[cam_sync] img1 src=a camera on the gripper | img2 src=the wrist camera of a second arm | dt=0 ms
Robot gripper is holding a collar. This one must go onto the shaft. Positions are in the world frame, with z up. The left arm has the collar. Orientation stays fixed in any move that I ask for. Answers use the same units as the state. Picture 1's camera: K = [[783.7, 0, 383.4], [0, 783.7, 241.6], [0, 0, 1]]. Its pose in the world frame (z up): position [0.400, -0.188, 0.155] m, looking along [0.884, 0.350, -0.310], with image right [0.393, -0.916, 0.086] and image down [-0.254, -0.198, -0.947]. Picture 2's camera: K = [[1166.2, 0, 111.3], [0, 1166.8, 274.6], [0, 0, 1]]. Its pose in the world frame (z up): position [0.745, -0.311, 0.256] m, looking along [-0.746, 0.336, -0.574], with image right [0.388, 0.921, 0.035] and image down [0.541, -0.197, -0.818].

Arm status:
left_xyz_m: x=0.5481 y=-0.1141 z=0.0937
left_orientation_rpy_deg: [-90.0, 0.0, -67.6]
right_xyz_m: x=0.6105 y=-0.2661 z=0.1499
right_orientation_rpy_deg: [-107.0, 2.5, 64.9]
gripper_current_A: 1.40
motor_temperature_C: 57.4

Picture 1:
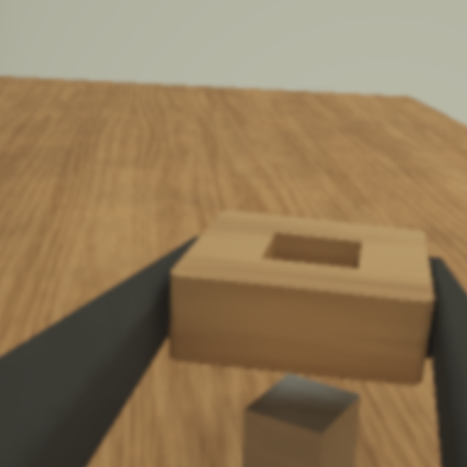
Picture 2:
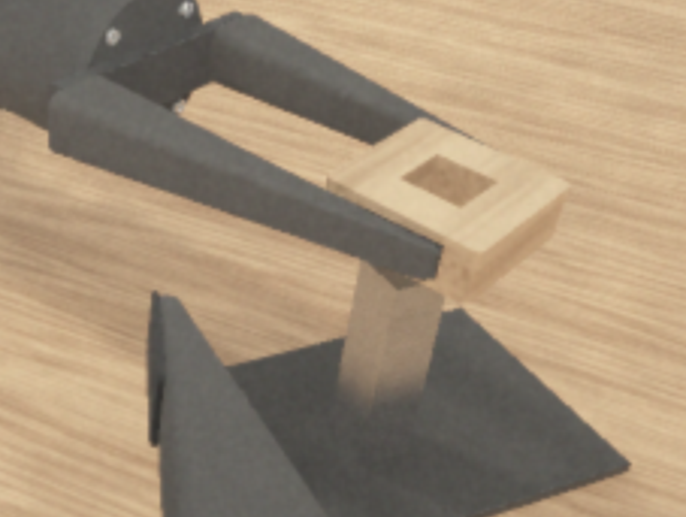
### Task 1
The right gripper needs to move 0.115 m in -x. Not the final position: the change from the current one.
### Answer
x=-0.1150 y=0.0000 z=0.0000
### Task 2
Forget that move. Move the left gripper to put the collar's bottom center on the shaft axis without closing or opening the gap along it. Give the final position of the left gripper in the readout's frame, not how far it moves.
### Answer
x=0.5426 y=-0.1171 z=0.0937
